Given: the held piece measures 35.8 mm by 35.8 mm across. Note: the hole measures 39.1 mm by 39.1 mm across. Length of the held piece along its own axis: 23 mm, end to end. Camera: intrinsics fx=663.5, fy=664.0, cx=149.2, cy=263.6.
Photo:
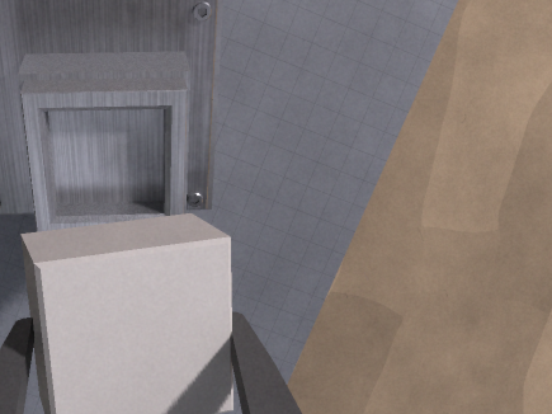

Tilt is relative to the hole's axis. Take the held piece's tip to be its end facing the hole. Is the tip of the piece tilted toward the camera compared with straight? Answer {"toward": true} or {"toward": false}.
{"toward": false}
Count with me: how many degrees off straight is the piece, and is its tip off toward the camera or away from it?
18 degrees, away from the camera.
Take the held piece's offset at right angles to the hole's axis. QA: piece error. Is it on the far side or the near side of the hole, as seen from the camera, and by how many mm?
Near side, 13.0 mm
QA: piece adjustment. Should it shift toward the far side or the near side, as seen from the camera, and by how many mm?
Far side, 13.0 mm
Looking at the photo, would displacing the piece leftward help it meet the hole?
Yes
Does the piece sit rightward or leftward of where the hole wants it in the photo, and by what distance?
Rightward, 2.2 mm
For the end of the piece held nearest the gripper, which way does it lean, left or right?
right
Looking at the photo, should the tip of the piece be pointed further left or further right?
It should be pointed further right.
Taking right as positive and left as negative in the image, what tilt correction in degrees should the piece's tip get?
13°
